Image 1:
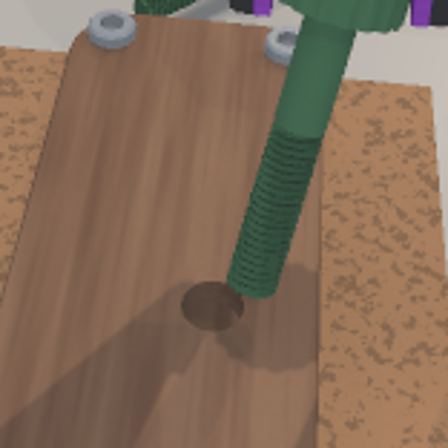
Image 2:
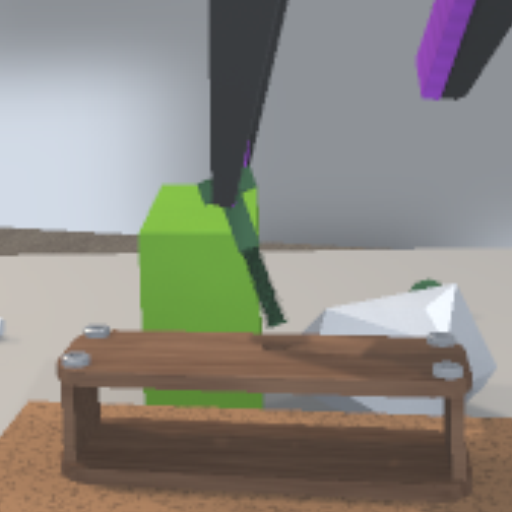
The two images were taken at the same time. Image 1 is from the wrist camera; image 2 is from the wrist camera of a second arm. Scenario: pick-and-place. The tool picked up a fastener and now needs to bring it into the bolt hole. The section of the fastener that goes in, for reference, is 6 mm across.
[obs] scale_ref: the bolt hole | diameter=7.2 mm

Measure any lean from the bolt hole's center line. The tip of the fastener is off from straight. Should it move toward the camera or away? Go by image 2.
away
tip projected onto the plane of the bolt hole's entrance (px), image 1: (248, 309)
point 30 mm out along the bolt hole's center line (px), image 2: (273, 227)
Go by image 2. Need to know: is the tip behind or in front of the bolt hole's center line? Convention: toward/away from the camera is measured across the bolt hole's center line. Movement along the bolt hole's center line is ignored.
behind
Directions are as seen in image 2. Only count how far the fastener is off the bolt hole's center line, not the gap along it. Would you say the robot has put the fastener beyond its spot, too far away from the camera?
Yes
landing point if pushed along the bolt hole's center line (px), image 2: (277, 342)
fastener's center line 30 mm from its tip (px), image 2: (236, 212)
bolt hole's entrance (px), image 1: (212, 305)
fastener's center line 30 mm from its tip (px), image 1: (324, 42)
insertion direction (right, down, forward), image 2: [0.04, 1.00, 0.09]
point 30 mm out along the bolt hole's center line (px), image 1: (228, 114)
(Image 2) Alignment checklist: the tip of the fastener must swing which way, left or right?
left
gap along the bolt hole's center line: 4 mm
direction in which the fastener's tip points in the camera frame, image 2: [0.32, 0.93, -0.16]
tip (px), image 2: (277, 324)
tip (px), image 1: (251, 284)
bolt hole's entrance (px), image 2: (276, 346)
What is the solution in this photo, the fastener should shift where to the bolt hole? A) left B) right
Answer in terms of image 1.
A
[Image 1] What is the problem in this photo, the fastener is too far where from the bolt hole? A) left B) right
B
